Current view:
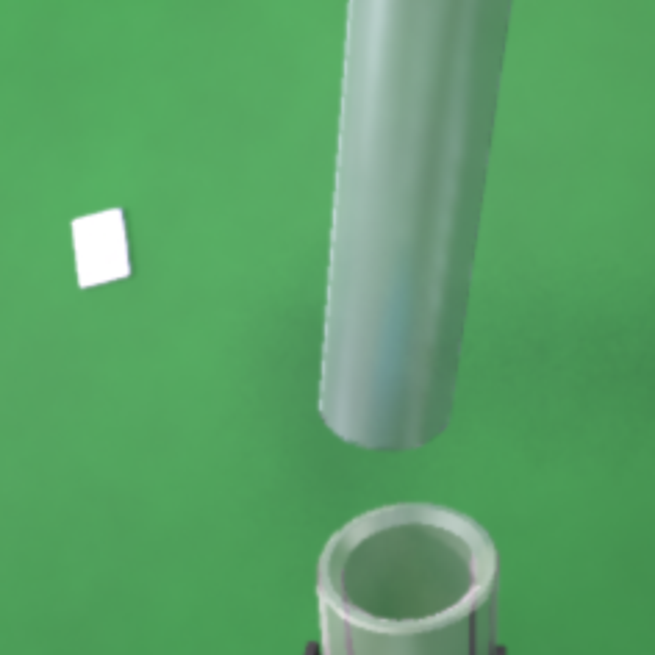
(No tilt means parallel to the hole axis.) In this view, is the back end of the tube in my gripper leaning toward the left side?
No
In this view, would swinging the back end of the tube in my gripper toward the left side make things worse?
No
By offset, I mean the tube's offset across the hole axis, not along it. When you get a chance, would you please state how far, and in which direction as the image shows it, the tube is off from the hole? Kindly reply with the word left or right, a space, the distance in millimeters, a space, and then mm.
left 2.1 mm
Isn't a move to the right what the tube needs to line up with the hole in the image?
Yes
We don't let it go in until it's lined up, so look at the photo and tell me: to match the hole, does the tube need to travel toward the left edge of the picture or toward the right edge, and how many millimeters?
Toward the right edge, 2.1 mm
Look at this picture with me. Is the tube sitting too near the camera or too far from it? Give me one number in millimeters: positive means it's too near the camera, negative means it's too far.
-1.0 mm
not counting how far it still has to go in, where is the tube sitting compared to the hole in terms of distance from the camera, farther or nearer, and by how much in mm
farther, 1.0 mm
